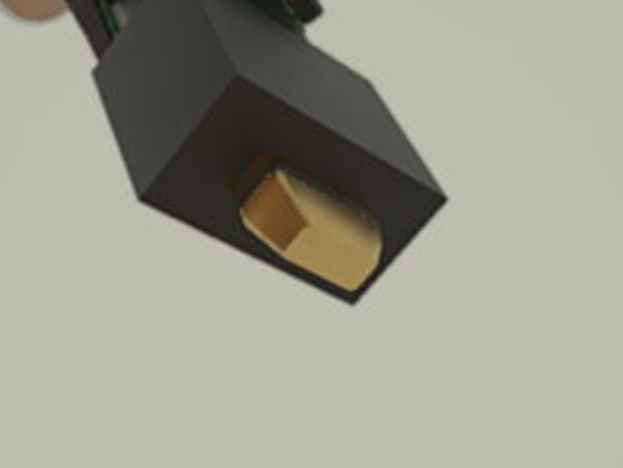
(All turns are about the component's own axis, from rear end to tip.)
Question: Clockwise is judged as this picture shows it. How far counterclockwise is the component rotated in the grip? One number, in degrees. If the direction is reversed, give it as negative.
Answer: +18
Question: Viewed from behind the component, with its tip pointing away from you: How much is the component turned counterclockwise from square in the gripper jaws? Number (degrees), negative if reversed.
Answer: -18
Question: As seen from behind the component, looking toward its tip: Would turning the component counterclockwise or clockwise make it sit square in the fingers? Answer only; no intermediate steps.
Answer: Counterclockwise
